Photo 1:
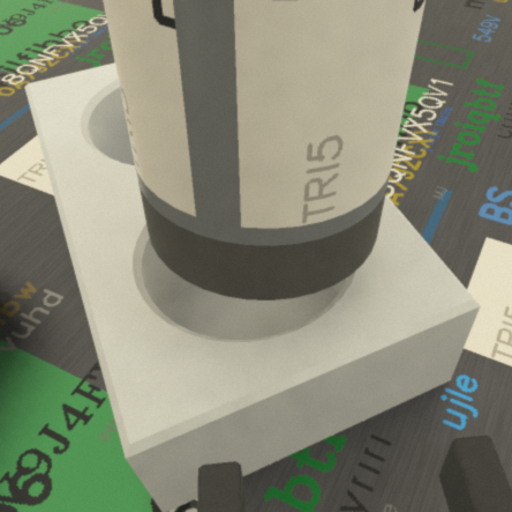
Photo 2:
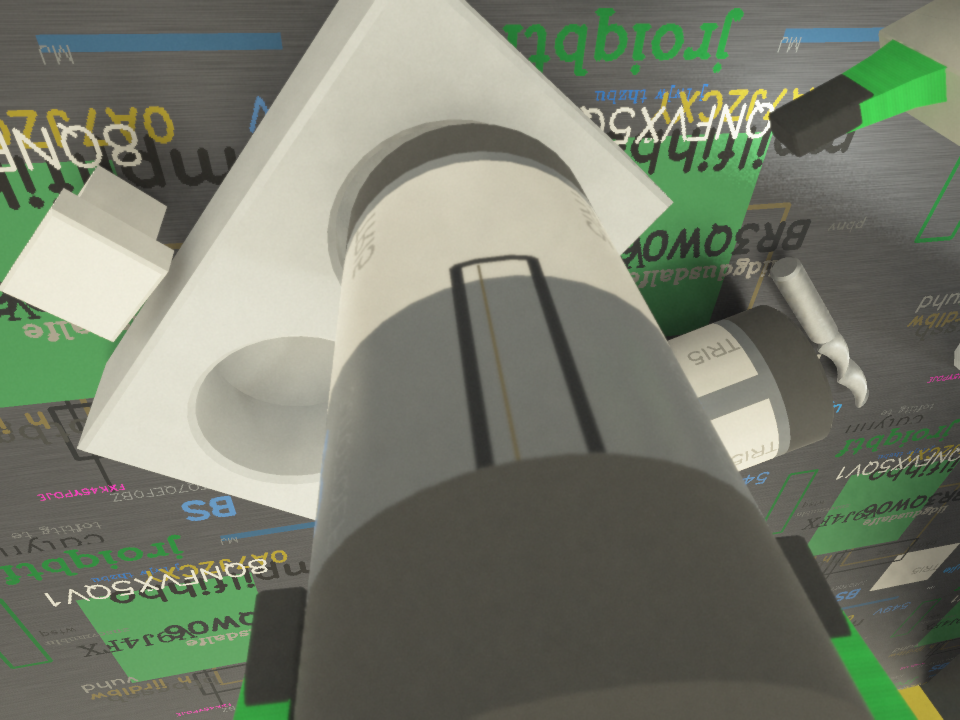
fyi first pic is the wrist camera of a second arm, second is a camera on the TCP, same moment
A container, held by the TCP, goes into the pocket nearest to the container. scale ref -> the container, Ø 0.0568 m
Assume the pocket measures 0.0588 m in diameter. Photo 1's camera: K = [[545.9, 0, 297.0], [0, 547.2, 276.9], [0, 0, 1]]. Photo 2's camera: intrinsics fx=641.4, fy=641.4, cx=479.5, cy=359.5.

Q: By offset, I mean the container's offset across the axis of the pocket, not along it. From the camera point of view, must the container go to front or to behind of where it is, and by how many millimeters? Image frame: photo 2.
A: To behind, 6.7 mm
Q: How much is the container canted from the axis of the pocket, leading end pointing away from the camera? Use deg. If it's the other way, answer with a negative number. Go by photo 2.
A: 3.2
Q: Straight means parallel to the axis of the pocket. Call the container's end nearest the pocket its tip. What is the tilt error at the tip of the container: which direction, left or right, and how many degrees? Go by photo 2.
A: Right, 5.5°
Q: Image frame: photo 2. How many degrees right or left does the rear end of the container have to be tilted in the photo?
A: 5.5° right.
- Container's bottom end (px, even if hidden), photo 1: (264, 221)
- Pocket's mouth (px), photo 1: (246, 246)
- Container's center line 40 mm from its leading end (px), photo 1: (265, 66)
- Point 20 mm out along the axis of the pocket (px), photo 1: (239, 192)
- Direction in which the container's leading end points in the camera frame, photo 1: [-0.05, 0.70, 0.71]
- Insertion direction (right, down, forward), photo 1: [0.02, 0.63, 0.77]
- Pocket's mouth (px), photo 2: (450, 240)
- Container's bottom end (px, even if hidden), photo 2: (470, 241)
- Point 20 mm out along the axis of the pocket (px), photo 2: (465, 281)
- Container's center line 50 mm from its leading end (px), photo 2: (496, 377)
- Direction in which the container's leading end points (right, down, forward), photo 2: [-0.11, -0.63, 0.77]
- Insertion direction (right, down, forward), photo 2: [-0.21, -0.63, 0.74]
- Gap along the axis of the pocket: 14.8 mm
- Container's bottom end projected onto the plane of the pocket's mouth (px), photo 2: (458, 212)
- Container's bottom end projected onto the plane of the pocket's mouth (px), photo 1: (267, 260)
